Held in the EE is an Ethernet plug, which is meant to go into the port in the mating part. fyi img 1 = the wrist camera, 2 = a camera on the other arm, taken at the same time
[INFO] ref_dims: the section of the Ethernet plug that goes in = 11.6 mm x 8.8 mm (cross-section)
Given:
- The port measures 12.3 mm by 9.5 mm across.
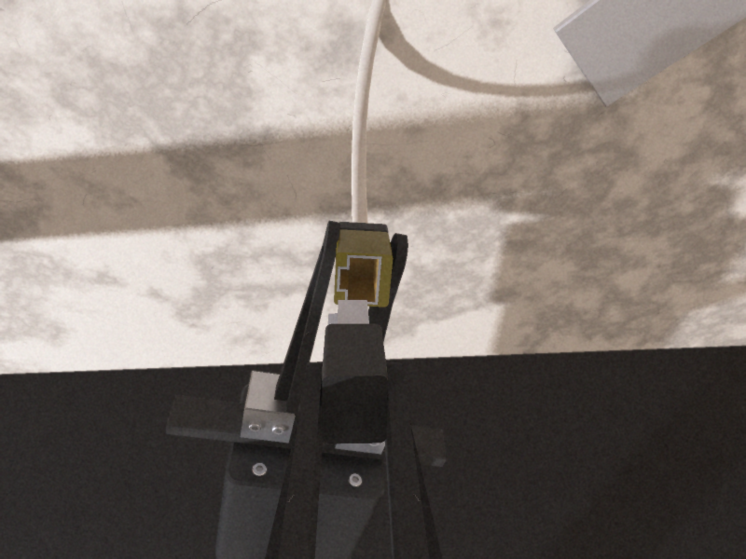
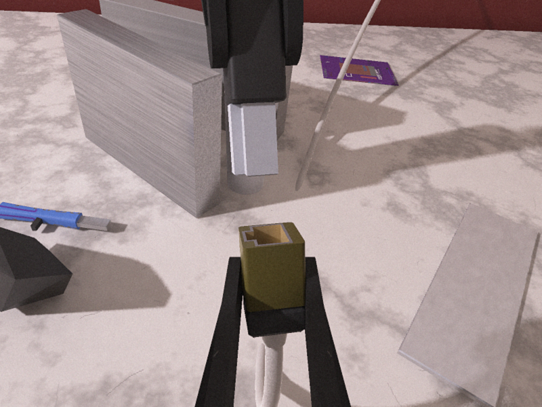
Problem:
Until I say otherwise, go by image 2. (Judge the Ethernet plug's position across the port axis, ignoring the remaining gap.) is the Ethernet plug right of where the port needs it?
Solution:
no

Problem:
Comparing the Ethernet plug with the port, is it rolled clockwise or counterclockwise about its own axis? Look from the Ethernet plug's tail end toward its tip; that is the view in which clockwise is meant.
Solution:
Counterclockwise

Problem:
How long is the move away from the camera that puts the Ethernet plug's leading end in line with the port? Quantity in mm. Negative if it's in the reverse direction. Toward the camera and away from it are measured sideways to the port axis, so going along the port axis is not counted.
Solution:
3.6

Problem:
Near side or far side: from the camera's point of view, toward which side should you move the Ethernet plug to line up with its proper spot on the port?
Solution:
Far side

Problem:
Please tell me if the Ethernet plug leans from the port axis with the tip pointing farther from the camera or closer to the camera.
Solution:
Closer

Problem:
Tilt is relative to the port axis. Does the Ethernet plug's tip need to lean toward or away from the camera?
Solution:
It needs to lean away from the camera.
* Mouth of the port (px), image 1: (362, 280)
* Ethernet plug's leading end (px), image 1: (352, 322)
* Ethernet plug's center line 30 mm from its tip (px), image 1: (354, 392)
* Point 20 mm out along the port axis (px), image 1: (364, 319)
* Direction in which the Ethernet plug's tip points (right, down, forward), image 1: [-0.05, -0.35, 0.94]
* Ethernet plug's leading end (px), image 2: (258, 172)
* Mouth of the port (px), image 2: (269, 234)
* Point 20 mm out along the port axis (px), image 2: (266, 151)
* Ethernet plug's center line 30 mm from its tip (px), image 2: (250, 28)
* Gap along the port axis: 16.0 mm
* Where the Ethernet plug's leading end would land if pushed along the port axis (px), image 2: (261, 240)
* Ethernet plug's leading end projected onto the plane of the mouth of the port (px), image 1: (352, 291)
